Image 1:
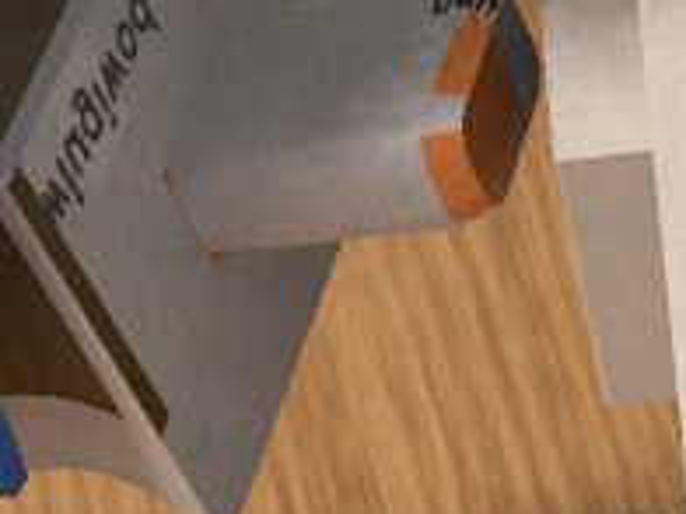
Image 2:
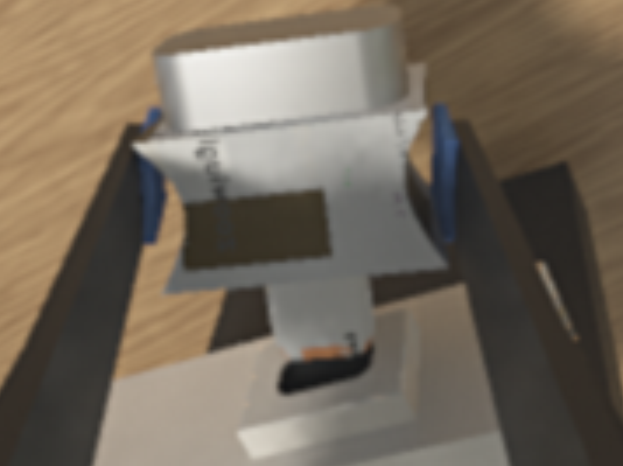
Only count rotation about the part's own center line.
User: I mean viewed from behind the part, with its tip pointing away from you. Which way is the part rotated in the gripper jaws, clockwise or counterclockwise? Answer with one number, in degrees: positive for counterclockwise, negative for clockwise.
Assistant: -6
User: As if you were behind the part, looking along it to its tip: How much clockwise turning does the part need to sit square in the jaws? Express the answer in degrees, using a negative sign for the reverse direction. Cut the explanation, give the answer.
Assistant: -6
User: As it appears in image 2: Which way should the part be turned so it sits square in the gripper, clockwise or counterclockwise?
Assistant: Counterclockwise
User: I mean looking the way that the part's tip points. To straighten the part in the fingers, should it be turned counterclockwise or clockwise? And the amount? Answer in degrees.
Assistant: Counterclockwise, 6°
